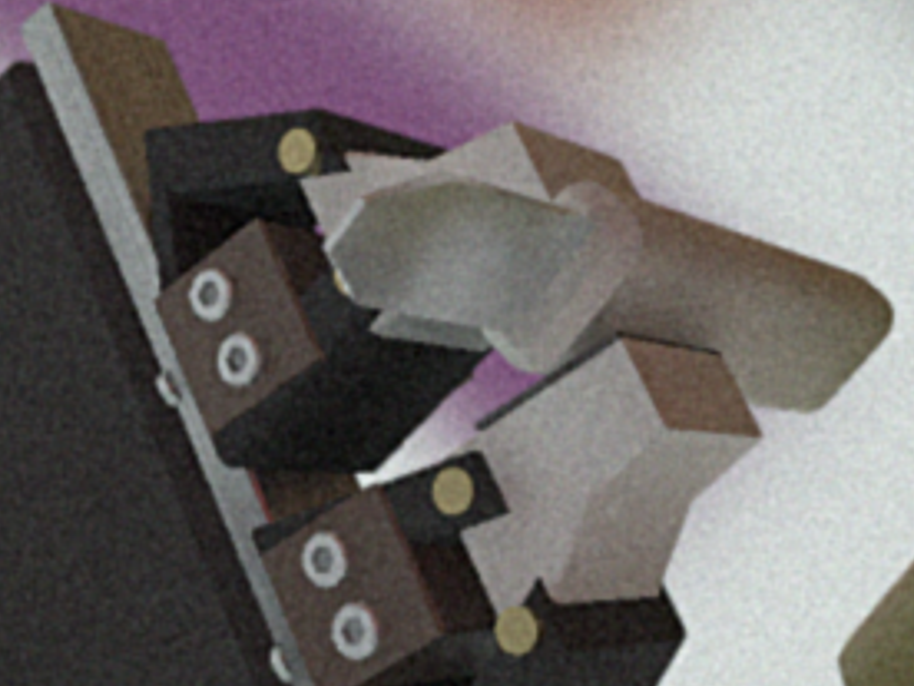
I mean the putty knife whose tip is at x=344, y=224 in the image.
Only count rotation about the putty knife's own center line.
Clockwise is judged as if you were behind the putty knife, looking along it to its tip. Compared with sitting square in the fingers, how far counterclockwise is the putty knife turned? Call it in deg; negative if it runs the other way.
-18
